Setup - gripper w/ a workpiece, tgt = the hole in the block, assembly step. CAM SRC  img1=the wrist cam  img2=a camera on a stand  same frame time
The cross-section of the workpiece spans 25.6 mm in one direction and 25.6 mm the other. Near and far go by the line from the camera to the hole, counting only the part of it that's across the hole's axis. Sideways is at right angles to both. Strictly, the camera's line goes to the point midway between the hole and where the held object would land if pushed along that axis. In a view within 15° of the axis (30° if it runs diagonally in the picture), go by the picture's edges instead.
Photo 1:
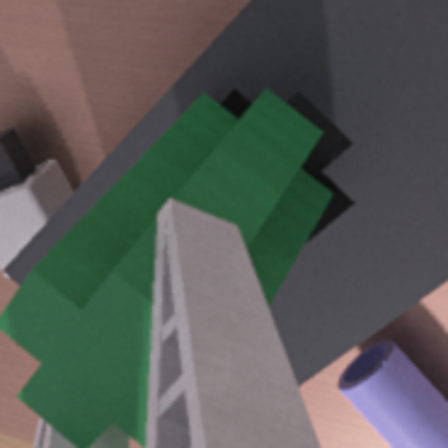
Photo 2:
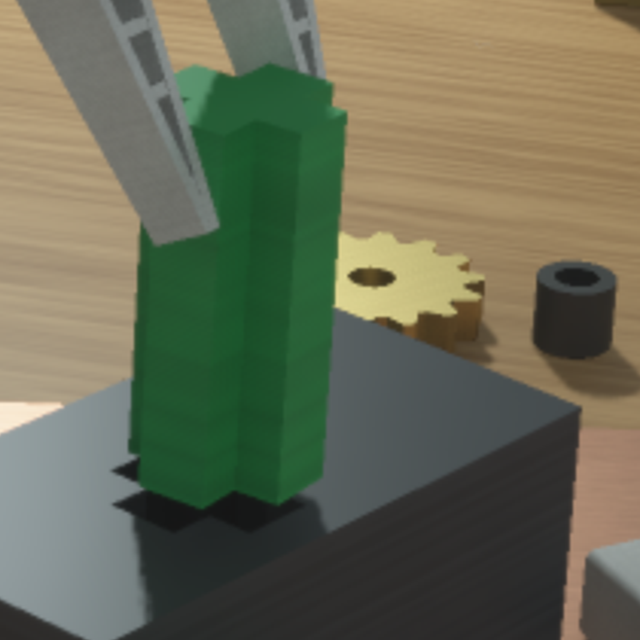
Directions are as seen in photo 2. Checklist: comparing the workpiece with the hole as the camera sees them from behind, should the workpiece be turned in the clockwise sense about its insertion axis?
Yes

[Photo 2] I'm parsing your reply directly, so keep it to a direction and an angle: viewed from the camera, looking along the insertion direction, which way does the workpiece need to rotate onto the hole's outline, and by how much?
clockwise 7°

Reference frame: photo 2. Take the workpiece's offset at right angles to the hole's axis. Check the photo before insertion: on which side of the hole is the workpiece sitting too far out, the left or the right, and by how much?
The right, 2 mm

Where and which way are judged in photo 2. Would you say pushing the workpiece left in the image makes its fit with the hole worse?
No

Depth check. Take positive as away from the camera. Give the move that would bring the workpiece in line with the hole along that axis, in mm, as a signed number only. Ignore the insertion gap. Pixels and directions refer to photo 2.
+2

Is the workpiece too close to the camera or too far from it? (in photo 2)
Too close
